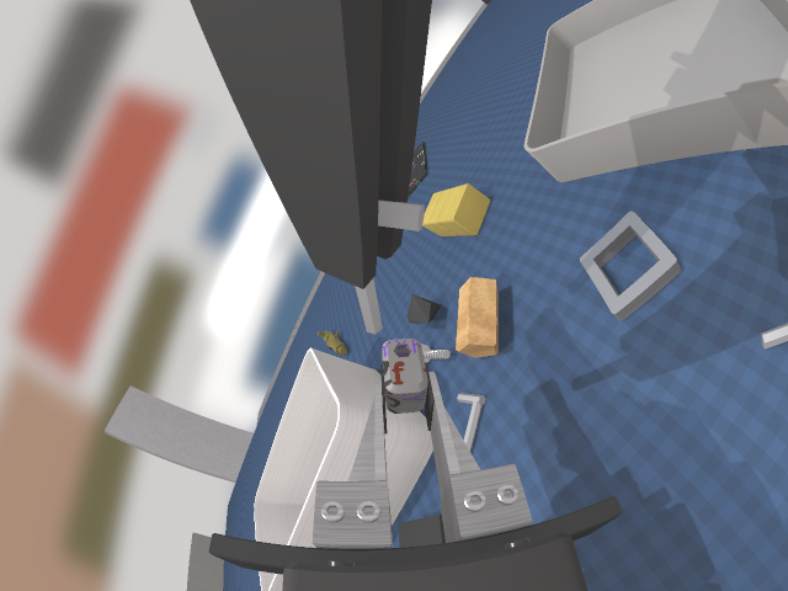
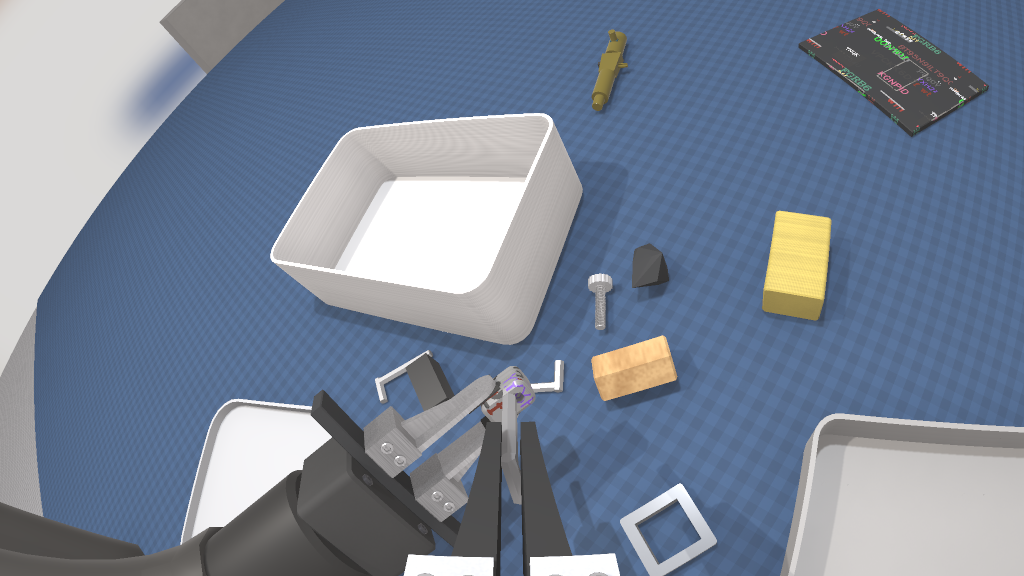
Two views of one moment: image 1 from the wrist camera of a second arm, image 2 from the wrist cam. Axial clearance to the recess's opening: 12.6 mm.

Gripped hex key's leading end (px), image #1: [374, 327]
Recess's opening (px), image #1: [402, 350]
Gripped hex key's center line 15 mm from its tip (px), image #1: [367, 295]
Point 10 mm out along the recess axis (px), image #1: [403, 330]
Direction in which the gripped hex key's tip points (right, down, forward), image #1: [0.07, 0.64, 0.77]
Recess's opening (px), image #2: [517, 398]
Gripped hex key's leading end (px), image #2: [509, 398]
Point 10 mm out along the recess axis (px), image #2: [522, 410]
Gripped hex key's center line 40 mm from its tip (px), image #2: [509, 459]
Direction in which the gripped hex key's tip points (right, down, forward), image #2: [0.00, -0.28, 0.96]
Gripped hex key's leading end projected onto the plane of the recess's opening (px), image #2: [504, 384]
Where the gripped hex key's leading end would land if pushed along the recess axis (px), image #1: [376, 352]
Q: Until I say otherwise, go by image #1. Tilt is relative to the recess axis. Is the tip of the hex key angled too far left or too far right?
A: Too far right
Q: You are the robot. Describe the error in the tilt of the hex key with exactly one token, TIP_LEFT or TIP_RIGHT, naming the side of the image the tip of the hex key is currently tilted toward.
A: TIP_RIGHT
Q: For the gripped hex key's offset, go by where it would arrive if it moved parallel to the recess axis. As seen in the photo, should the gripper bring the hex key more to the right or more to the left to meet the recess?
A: It should bring it more to the right.
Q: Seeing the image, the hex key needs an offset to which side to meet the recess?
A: The right
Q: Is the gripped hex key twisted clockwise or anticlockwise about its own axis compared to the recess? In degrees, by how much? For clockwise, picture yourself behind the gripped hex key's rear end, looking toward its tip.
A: Clockwise, 22°
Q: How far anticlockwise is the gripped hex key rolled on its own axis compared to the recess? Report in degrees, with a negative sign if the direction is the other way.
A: -22
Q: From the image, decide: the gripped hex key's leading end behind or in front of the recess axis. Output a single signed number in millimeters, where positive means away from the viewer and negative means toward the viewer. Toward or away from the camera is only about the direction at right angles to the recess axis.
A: -1
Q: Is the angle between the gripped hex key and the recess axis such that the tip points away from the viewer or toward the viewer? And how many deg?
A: Away, 8°
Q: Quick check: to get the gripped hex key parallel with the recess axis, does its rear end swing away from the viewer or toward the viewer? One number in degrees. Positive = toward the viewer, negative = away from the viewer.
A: -8
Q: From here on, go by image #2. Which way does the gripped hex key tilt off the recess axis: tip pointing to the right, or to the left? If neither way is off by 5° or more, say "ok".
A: Right
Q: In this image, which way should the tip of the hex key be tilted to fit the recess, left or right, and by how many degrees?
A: Left, 9 degrees
